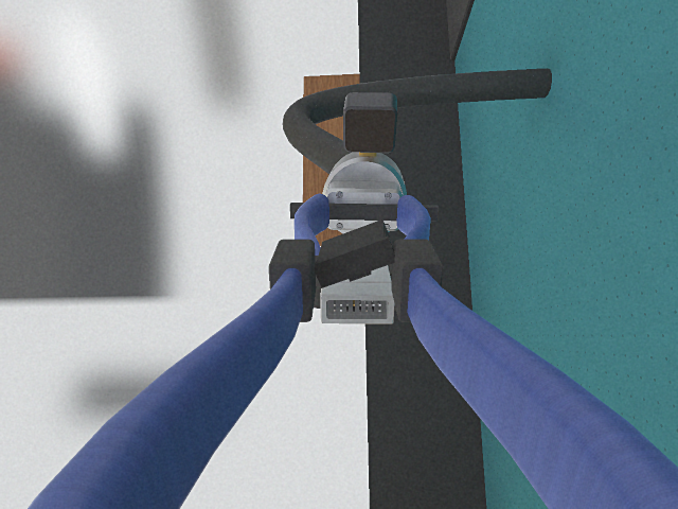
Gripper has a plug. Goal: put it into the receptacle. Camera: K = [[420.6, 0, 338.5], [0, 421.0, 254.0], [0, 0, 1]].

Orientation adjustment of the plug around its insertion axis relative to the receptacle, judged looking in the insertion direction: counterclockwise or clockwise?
clockwise
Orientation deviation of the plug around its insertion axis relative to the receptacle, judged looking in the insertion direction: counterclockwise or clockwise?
counterclockwise
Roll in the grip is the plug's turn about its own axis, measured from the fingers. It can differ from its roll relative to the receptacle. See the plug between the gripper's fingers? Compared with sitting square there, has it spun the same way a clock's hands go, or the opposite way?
It has spun the opposite way to a clock's hands, by 21.9°.
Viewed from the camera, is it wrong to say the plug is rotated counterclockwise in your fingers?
No
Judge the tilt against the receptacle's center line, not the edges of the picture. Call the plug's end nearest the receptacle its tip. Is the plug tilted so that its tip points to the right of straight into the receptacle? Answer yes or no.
yes
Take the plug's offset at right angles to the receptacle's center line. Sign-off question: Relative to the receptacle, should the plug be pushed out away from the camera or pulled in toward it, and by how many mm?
Out away from the camera, 29.7 mm
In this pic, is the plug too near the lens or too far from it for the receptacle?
Too near
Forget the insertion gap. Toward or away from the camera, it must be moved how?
Away from the camera
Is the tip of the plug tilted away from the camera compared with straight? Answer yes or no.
yes
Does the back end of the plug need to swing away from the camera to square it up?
Yes
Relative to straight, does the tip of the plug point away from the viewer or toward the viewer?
away
